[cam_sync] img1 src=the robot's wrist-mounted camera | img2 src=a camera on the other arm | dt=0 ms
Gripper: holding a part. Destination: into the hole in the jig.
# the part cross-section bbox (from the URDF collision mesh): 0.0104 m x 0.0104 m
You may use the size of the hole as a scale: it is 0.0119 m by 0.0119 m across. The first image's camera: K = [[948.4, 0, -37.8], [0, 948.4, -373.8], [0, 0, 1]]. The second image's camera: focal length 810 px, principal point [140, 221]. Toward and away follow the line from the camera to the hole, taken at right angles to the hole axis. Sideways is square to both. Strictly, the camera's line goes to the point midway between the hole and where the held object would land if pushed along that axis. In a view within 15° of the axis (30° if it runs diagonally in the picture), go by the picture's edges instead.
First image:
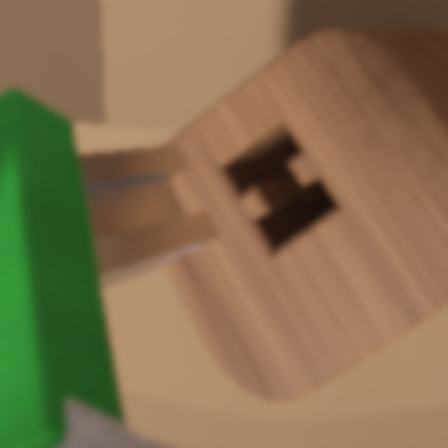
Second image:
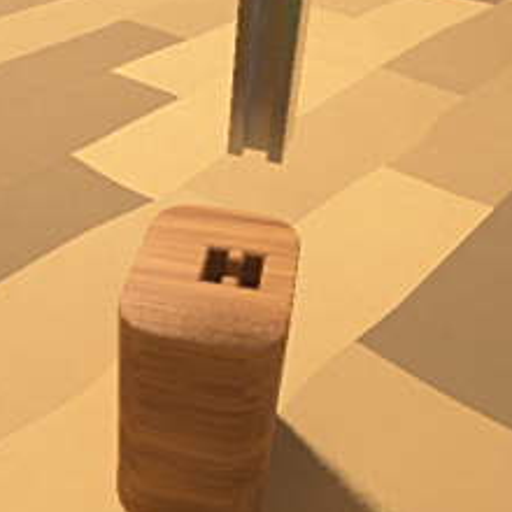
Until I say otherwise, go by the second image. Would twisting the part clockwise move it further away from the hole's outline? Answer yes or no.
Yes

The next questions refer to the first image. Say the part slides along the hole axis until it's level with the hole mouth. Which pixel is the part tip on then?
[250, 180]

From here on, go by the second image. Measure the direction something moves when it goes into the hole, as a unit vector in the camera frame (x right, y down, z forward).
[-0.02, 0.84, 0.55]

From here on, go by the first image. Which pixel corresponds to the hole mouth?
[277, 185]

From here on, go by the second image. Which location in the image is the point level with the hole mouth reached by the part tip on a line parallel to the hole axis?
[247, 260]

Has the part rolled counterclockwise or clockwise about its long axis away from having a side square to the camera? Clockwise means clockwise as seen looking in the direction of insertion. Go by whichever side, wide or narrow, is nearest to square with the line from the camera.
Clockwise

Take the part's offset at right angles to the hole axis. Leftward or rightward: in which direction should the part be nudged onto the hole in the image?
Leftward

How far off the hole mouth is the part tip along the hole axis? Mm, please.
27.3 mm

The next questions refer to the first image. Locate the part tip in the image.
[163, 207]

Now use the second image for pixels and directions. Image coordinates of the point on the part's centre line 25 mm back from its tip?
[273, 22]

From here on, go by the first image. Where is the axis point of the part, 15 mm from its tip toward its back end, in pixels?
[111, 219]

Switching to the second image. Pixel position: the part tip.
[260, 144]

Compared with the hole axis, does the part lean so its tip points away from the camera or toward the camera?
Away

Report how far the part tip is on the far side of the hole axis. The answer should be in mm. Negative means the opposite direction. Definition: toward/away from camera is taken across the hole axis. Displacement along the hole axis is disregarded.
3.0

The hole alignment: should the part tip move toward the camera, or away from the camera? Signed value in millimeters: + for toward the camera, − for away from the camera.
3.0

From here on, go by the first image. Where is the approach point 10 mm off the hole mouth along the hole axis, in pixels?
[249, 195]

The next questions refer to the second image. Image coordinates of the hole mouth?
[233, 267]

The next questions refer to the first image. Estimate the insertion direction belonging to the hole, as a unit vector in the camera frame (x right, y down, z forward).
[0.61, 0.30, 0.73]

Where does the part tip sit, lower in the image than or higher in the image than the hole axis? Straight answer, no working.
Higher

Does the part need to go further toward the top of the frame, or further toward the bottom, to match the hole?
Further toward the bottom

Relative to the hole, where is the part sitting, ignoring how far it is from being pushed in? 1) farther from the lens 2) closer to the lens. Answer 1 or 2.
1

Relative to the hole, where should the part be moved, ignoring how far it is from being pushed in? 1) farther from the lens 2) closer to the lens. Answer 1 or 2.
2
